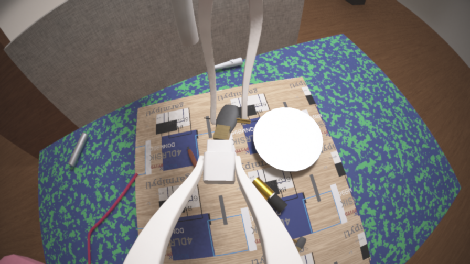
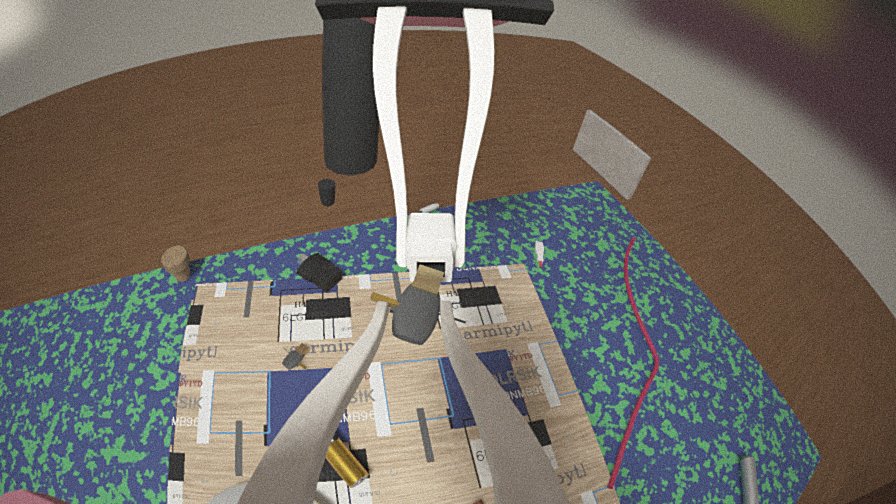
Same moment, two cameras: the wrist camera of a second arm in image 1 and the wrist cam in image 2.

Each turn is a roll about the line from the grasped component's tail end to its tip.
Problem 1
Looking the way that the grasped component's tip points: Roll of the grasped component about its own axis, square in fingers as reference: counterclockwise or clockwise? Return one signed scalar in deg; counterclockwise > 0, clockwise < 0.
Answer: -10
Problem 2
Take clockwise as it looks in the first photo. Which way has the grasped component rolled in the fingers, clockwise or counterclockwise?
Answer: counterclockwise
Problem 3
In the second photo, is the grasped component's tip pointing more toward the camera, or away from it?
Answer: away
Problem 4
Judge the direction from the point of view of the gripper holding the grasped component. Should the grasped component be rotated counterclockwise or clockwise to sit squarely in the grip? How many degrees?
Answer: counterclockwise, 10°
